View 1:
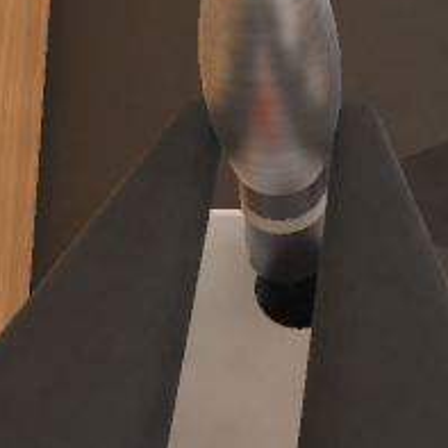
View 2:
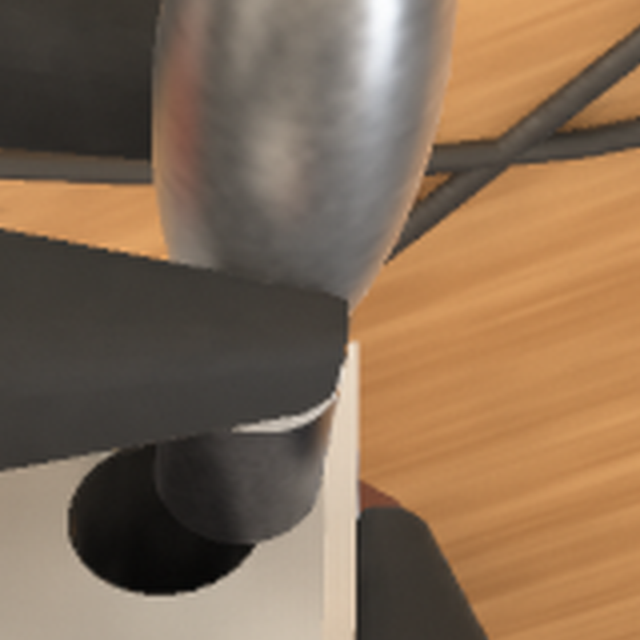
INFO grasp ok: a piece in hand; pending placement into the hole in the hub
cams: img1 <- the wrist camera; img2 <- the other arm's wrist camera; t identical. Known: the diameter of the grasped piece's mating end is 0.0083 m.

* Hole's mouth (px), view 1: [303, 284]
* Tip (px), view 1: [289, 251]
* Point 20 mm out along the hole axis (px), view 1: [287, 185]
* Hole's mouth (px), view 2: [166, 514]
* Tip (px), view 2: [237, 479]
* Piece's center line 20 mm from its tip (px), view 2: [280, 199]
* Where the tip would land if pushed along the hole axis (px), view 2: [237, 487]
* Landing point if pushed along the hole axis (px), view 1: [289, 254]
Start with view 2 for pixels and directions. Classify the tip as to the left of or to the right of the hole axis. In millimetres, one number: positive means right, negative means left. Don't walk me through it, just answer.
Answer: 4
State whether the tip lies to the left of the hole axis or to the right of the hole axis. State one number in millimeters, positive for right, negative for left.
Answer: 4
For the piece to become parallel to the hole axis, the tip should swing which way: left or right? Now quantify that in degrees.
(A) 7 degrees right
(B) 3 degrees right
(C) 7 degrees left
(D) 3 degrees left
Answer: A
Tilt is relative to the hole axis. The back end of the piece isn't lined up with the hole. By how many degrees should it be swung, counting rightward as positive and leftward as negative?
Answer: -7°
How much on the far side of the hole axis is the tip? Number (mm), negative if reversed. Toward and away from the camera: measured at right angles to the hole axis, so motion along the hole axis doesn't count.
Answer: 1
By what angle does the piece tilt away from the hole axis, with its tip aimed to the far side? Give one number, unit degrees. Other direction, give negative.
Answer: 1
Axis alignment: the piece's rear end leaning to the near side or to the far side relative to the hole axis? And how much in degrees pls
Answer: 1 degree to the near side
